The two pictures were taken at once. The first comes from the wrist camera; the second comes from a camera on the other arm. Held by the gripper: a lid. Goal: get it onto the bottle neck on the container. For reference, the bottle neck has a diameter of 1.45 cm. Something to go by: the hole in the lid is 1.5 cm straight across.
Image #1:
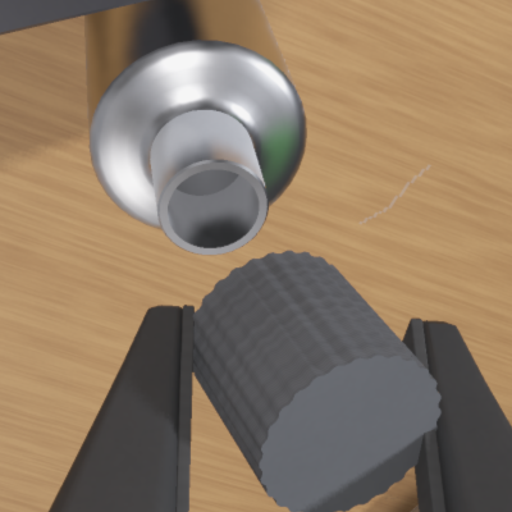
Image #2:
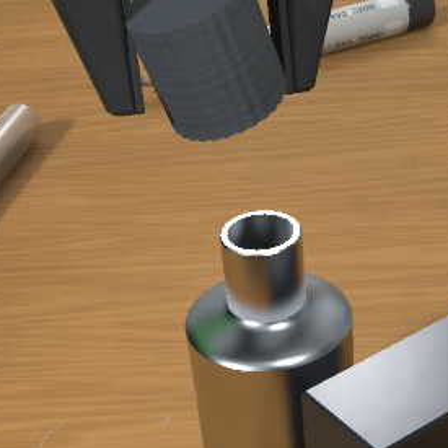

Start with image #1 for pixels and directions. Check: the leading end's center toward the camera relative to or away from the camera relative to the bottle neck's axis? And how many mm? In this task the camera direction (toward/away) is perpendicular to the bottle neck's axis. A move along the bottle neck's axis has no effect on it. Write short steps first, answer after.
Image #1: leading end at [268, 326], bottle neck at [213, 209]
Image #2: leading end at [229, 102], bottle neck at [260, 231]
Let g be the gap along the axis, d the offset away from image #1's camera, and s the offset to the right in image #1
s ≈ 3.2 mm
In image #1 it looks 13.8 mm out along the axis: 0.53 g + 0.85 d - 0.02 s = 13.8
In image #2 it looks 20.6 mm out along the axis: 0.85 g + 0.44 d - 0.29 s = 20.6
Solving: g = 24.9 mm, d = 0.8 mm
Answer: Away, 0.8 mm
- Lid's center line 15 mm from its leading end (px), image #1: [333, 413]
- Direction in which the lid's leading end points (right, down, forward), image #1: [-0.33, -0.47, 0.82]
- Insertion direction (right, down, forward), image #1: [-0.06, -0.50, 0.86]
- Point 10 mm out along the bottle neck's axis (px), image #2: [255, 180]
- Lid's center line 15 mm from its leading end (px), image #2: [194, 18]
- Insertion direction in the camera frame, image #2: [0.08, 0.76, 0.65]
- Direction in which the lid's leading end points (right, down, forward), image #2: [0.32, 0.64, 0.70]
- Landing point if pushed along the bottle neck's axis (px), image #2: [243, 236]
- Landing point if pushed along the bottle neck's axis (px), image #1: [238, 209]
